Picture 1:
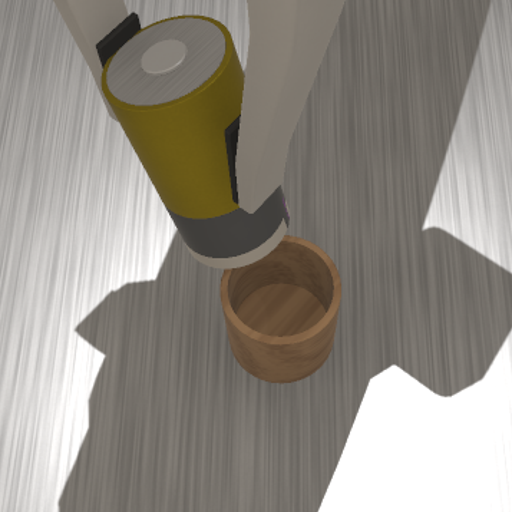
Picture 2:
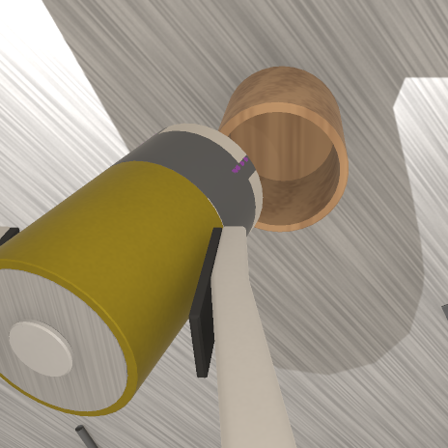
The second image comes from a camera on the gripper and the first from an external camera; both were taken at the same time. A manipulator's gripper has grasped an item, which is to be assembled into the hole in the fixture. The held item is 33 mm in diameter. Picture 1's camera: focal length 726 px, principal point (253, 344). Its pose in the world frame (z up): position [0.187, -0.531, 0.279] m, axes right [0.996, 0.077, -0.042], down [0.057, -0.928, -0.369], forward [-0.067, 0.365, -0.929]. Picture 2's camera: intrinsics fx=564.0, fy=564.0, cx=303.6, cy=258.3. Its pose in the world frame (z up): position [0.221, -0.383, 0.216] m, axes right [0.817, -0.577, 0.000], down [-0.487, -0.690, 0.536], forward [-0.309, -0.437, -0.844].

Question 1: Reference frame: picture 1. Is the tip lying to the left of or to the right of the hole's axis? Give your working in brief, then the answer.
Tip at (236, 225), hole at (280, 287)
Gap along the axis ≈ 14.8 mm
Pushed straight in, it lands at (239, 249)
Its miss has a component of 37.7 px left
Scale that way ≈ 3.13 px/mm
Offset = 37.7 / 3.13 = 12.0 mm
Answer: left
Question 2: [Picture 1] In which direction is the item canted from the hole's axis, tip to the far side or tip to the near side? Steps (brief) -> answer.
Tip at (236, 225)
50 mm back along its center line: (181, 96)
If it were straight, that would be at (223, 117)
The difference has a component of 29.0 px to the far side
At about 3.31 px/mm, that's 29.0 / 3.31 = 8.8 mm
Its back end leans asin(8.8 / 50) = 10° that way, so its tip points to the near side
Answer: near side
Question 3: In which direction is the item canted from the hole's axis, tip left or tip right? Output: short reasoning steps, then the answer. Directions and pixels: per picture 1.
Tip at (236, 225)
50 mm back along its center line: (181, 96)
If it were straight, that would be at (223, 117)
The difference has a component of 42.4 px left
At about 4.1 px/mm, that's 42.4 / 4.1 = 10.3 mm
Its back end leans asin(10.3 / 50) = 12° that way, so its tip points right
Answer: right
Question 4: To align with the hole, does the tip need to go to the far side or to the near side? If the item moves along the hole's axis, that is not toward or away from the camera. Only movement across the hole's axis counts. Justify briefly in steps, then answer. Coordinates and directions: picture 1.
Picture 1: tip at (236, 225), hole at (280, 287)
Picture 2: tip at (200, 186), hole at (278, 172)
Let g be the gap along the axis, d the offset away from picture 1's camera, and s the offset to the right in picture 1
s ≈ -12.0 mm
In picture 1 it looks 19.1 mm out along the axis: 0.44 g + 0.9 d + 0.05 s = 19.1
In picture 2 it looks 5.6 mm out along the axis: 0.4 g - 0.59 d - 0.7 s = 5.6
Solving: g = 14.7 mm, d = 14.7 mm
Answer: near side
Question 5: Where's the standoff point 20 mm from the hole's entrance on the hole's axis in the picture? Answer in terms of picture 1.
(279, 257)
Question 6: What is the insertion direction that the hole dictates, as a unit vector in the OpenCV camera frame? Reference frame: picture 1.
[0.04, 0.37, 0.93]
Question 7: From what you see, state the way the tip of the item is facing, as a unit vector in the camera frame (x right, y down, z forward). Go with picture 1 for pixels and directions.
[0.26, 0.50, 0.83]
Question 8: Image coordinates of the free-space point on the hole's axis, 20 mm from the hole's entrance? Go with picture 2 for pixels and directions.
(275, 205)
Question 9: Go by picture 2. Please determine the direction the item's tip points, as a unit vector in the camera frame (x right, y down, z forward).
[0.27, -0.53, 0.81]
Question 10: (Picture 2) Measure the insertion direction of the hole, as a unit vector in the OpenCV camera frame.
[0.00, -0.54, 0.84]
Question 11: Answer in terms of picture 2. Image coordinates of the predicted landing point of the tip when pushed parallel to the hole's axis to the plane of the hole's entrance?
(209, 163)
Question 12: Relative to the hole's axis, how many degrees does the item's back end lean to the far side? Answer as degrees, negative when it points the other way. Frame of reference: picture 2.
5
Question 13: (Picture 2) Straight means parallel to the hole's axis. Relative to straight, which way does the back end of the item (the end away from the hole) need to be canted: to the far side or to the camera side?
Camera side
